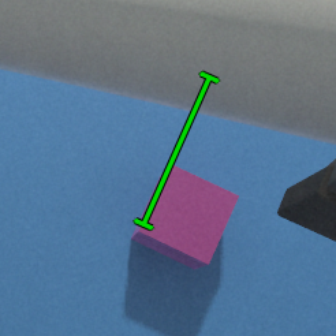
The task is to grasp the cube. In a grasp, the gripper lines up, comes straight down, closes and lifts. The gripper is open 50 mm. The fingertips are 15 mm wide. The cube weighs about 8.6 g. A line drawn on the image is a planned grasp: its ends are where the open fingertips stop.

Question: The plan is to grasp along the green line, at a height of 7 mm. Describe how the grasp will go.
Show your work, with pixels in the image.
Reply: Open fingertips: (143, 224) and (209, 77)
Way in: a finger hits the cube at (176, 235).
Answer: A finger hits the cube on the way in.
